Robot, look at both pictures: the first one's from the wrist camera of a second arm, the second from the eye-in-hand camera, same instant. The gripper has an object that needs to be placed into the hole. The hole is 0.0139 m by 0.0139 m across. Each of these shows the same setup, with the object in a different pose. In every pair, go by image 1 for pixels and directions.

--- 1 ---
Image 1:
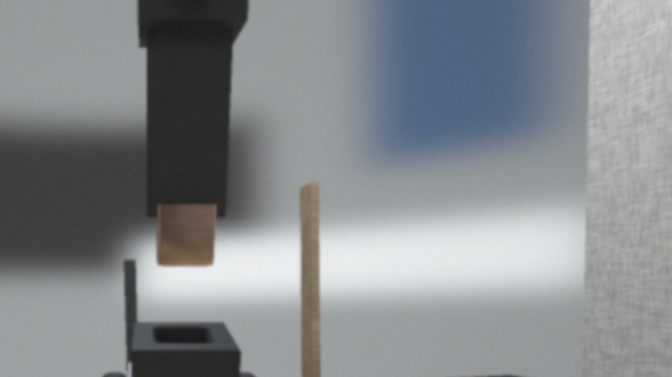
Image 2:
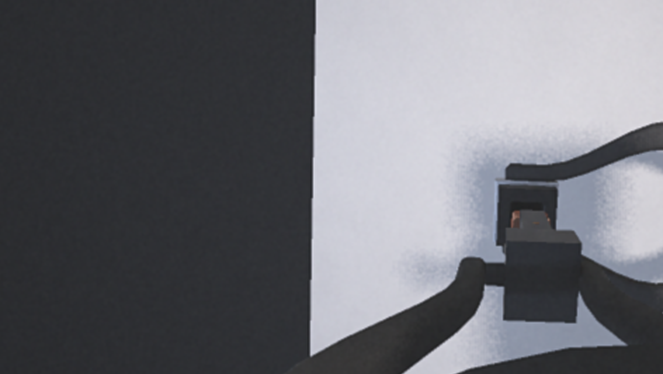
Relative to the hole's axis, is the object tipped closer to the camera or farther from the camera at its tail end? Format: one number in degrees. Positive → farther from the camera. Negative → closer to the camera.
0
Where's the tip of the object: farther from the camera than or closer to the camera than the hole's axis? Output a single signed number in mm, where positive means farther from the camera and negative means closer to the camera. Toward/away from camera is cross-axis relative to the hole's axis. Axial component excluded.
0.0
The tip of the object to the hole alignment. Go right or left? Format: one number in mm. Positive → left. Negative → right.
0.0
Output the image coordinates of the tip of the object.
(183, 262)
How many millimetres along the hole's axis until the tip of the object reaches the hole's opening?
18.4 mm

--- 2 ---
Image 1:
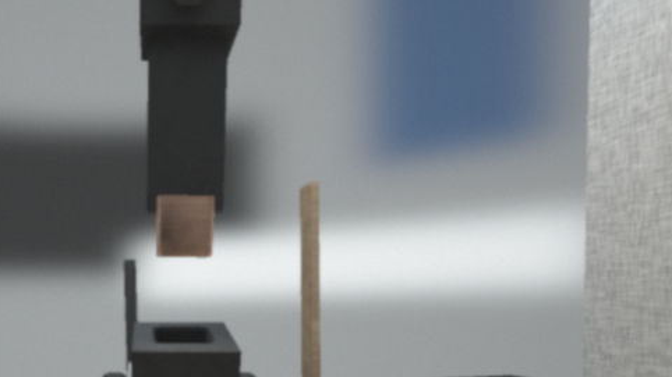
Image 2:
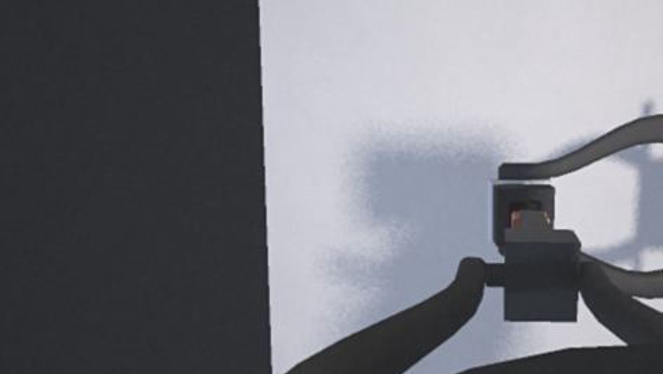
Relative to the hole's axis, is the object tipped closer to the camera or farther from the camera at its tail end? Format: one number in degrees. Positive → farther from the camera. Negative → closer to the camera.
+8
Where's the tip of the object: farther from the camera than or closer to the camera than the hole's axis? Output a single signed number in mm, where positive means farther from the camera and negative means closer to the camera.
+2.3
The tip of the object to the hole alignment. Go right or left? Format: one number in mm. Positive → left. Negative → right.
-0.2
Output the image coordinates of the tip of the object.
(182, 257)
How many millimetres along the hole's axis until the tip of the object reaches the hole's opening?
19.5 mm

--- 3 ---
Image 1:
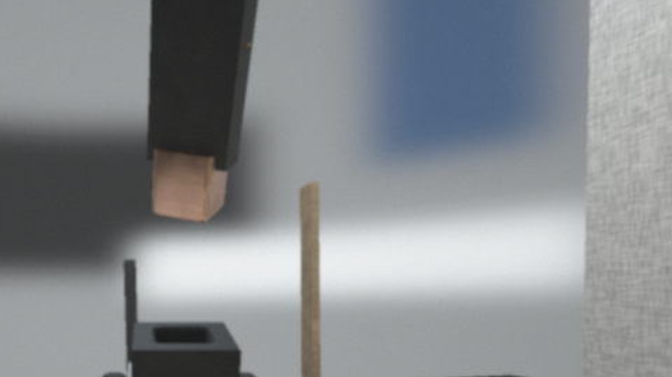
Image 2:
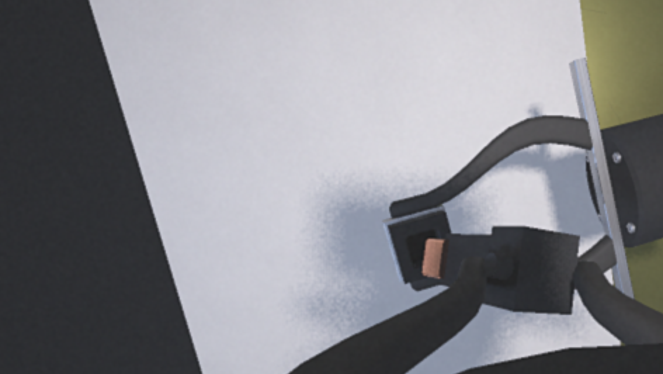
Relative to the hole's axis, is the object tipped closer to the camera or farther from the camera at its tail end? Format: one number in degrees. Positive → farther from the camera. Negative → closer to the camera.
-18
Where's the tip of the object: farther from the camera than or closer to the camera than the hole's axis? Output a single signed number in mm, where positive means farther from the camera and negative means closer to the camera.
-1.6
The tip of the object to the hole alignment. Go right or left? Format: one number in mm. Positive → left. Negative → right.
+0.8
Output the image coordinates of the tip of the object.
(188, 209)
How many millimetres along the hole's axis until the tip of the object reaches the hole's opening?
31.3 mm

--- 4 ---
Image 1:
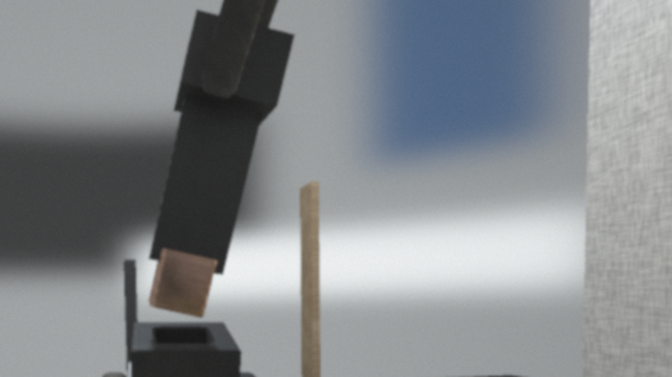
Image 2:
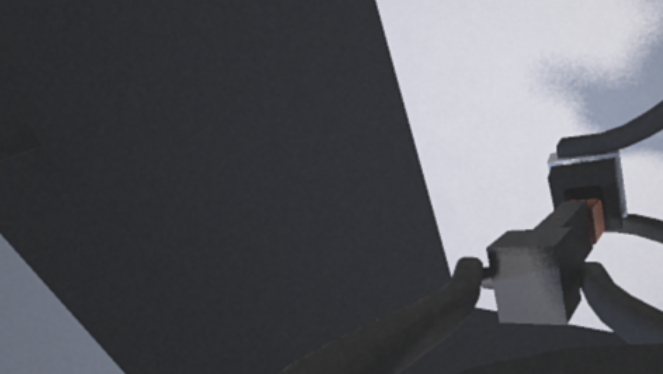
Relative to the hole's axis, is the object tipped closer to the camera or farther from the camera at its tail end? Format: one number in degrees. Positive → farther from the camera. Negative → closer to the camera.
+9
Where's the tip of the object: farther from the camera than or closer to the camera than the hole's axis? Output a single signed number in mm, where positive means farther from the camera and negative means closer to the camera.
-0.5
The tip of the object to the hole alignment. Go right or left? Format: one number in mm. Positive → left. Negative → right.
-2.0
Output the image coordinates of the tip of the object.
(174, 310)
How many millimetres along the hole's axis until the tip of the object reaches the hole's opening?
6.5 mm

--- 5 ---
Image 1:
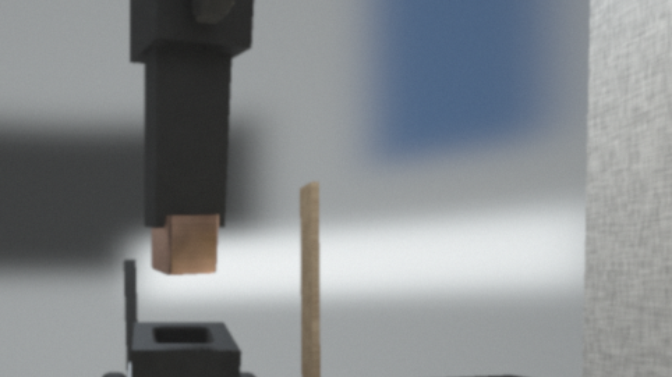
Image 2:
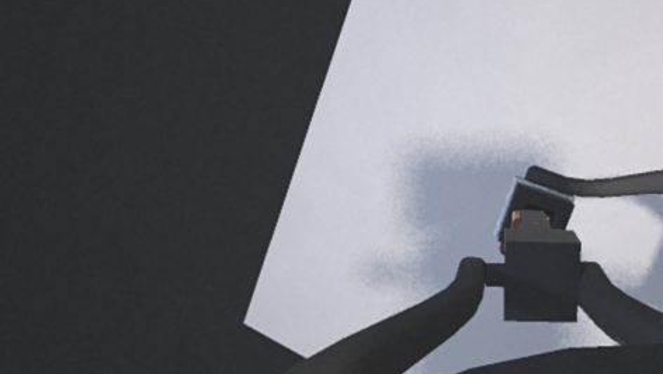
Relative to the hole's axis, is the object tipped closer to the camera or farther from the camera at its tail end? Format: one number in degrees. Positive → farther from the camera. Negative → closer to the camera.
+1
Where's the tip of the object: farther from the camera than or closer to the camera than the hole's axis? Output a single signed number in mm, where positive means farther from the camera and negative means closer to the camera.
+4.5
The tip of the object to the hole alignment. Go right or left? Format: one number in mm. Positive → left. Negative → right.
-0.1
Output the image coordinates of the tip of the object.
(183, 271)
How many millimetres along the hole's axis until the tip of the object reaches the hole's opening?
15.7 mm
